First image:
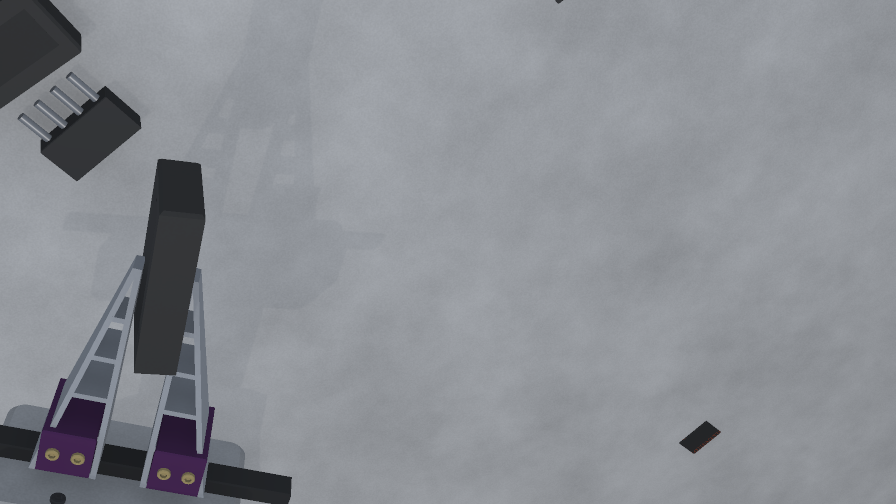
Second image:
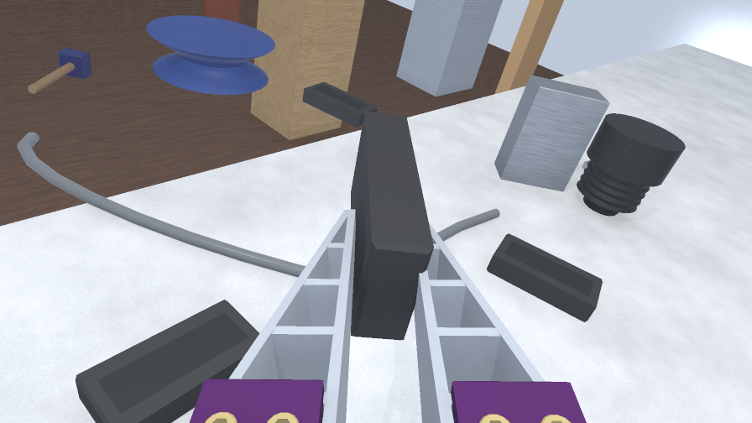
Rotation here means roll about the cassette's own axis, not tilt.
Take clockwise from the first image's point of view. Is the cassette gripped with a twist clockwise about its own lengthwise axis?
no
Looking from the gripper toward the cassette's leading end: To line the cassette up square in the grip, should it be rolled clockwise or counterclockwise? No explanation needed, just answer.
counterclockwise
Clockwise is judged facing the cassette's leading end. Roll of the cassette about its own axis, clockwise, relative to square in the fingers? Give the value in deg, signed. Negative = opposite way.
-9
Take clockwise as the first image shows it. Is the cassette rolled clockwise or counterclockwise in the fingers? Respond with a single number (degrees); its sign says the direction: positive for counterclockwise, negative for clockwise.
9
